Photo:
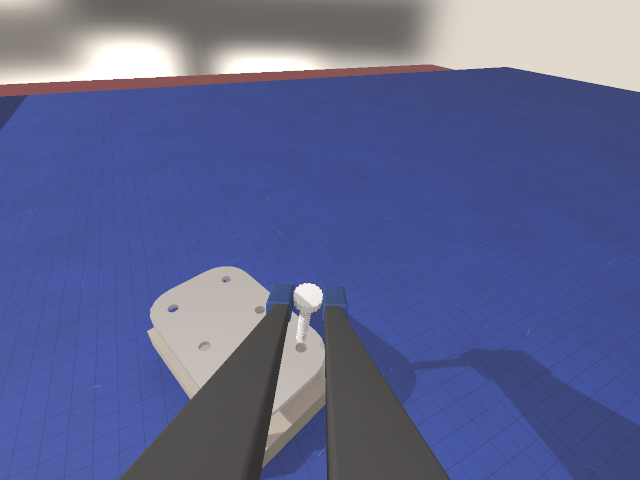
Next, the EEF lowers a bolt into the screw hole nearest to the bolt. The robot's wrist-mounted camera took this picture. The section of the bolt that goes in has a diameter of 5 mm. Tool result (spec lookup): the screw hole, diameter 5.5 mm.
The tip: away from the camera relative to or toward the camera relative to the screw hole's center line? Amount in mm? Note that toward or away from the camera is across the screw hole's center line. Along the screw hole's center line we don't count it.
0 mm
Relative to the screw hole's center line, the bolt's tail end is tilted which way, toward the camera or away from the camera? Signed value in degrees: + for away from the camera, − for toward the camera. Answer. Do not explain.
-9
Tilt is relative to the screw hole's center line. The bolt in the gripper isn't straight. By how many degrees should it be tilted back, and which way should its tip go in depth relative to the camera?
9°, tip toward the camera
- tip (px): (301, 338)
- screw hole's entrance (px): (301, 347)
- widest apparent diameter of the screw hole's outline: 11 px
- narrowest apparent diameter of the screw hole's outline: 10 px
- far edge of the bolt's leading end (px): (301, 333)
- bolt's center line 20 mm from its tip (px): (305, 315)
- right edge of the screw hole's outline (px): (306, 347)
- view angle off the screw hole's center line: 35 degrees
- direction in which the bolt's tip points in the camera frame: [-0.12, 0.70, 0.70]
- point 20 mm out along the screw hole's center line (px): (301, 320)
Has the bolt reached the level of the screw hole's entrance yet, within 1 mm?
no
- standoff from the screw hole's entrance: 7 mm
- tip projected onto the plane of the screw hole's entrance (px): (301, 347)
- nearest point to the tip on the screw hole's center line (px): (301, 338)
